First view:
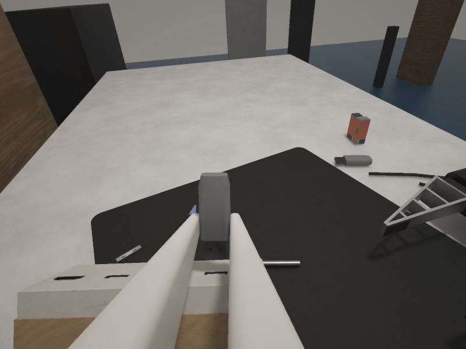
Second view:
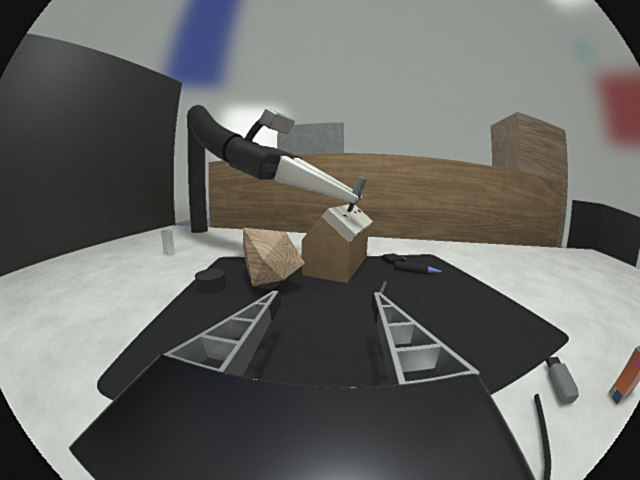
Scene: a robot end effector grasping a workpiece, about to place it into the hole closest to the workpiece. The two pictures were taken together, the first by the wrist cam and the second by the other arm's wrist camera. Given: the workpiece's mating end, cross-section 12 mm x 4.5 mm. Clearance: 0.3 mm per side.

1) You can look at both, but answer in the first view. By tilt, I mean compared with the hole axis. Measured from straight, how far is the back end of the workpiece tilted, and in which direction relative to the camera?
18°, toward the camera
